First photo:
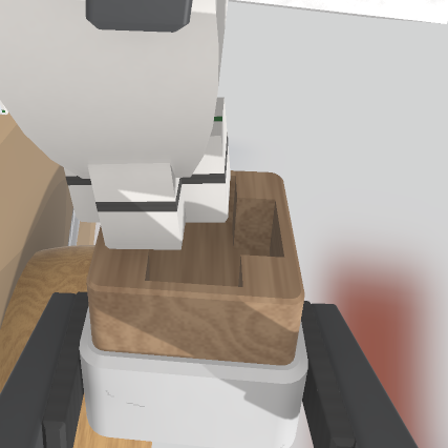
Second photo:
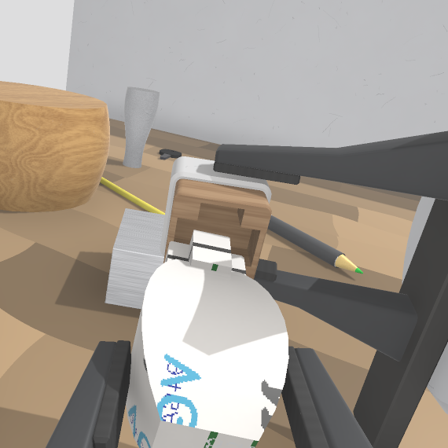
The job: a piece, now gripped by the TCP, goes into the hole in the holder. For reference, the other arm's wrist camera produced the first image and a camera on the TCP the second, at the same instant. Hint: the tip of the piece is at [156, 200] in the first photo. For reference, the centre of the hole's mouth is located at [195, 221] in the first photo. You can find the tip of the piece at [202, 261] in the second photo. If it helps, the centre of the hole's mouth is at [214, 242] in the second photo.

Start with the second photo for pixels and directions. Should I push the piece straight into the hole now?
No. Tilt the piece's rear end 7° closer to the camera, pivoting on its tip. Twist it 4° counterclockwise, as seen from its rear end. Shift the piece 3.1 mm right and 4.3 mm closer to the camera. Then slide it straight in.
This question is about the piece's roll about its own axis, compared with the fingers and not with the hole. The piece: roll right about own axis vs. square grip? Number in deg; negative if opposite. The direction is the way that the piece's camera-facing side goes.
12
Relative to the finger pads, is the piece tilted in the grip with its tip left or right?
right
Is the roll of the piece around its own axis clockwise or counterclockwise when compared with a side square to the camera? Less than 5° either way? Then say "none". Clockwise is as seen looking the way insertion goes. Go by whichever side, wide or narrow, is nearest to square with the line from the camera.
clockwise
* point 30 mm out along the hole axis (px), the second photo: [221, 327]
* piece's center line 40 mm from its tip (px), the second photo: [200, 418]
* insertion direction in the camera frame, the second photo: [0.10, -0.40, 0.91]
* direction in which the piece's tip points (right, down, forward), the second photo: [0.11, -0.51, 0.85]
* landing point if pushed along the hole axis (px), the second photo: [202, 258]
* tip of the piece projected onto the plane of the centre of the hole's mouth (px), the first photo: [156, 208]
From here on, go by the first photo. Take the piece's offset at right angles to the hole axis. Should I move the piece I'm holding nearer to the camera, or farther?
I should move it nearer.
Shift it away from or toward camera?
Toward
